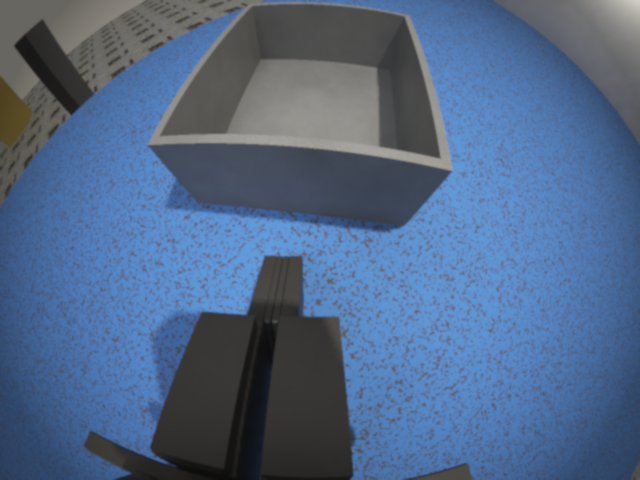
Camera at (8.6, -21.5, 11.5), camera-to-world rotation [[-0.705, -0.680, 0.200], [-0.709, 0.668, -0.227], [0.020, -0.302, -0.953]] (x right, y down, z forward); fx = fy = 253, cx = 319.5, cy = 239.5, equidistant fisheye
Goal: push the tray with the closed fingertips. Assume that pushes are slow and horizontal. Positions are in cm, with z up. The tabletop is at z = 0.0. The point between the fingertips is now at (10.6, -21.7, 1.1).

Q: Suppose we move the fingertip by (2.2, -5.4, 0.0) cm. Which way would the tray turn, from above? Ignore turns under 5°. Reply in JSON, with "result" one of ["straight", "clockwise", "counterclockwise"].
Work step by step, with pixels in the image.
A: The push goes from (285, 279) to (337, 169).
In the image, it goes mostly up.
The center of mass is at (313, 93). Projected to the push's height, it's at (313, 103).
The push's line passes right of the center of mass.
Pushing up, right of the center of mass, turns it counterclockwise.
Answer: {"result": "counterclockwise"}
